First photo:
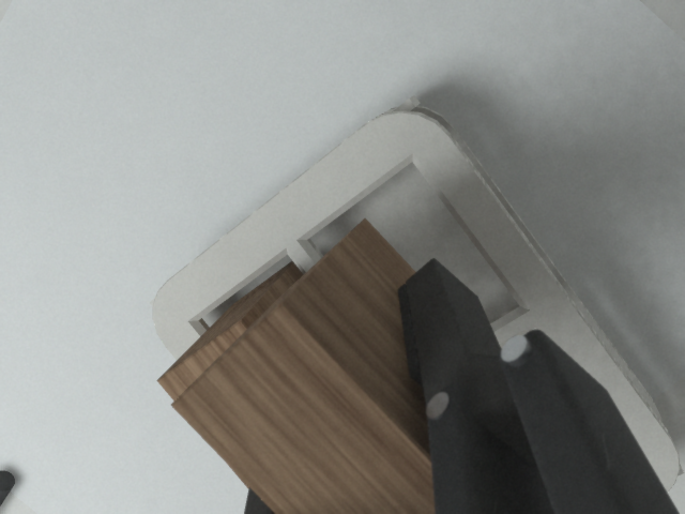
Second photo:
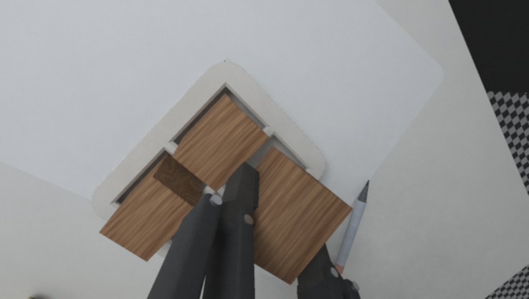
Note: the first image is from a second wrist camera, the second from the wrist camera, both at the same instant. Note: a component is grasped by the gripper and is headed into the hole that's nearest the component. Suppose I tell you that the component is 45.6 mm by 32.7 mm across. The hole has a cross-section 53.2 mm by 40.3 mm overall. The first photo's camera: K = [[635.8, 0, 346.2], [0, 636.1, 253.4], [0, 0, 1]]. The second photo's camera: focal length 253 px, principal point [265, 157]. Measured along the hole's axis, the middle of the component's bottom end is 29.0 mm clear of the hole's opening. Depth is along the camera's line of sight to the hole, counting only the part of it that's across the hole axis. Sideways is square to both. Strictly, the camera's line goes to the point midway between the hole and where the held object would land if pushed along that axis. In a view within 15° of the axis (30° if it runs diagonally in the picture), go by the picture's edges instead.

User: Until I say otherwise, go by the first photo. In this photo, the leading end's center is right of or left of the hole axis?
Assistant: Left

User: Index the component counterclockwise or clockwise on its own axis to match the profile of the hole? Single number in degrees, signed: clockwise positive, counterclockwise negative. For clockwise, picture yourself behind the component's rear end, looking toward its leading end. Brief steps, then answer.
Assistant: Across its leading end, its midline runs from [322, 259] to [440, 384]
Matched to the hole, that would run from [330, 253] to [433, 389]
So it's rolled about 7° counterclockwise
=> +7

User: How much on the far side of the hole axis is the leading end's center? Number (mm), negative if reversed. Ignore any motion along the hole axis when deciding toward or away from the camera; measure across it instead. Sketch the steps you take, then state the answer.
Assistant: The first photo: leading end at [382, 322], hole at [410, 274]
The second photo: leading end at [270, 187], hole at [267, 177]
Let g be the gap along the axis, d the offset away from the first photo's camera, and s the offset to the right in the first photo
s ≈ -3.0 mm
In the first photo it looks 14.0 mm out along the axis: 0.34 g + 0.94 d + 0.02 s = 14.0
In the second photo it looks 6.8 mm out along the axis: 0.4 g - 0.56 d + 0.72 s = 6.8
Solving: g = 28.8 mm, d = 4.6 mm
=> +4.6

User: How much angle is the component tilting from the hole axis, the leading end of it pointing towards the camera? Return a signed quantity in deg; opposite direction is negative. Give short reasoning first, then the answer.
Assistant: If it were straight, the component would be seen about 25° from end-on
It's seen about 27° from end-on
Its rear end leans 27 - 25 = 2° away from the camera, so its leading end points towards the camera
=> +2

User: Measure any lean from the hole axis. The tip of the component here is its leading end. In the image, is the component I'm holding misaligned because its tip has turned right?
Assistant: Yes

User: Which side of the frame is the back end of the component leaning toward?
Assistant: Left
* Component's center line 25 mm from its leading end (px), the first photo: [358, 366]
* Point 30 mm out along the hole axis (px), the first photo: [398, 312]
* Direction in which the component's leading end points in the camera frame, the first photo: [0.27, -0.30, 0.92]
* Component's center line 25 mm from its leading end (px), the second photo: [278, 201]
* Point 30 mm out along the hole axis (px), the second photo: [276, 192]
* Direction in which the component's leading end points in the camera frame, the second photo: [-0.17, -0.21, 0.96]
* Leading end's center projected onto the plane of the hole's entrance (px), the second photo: [262, 172]
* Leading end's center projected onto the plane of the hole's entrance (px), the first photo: [396, 284]

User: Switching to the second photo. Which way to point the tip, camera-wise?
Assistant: Toward the camera.

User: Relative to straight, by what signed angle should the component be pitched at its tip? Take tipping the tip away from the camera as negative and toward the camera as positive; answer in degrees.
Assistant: +4°
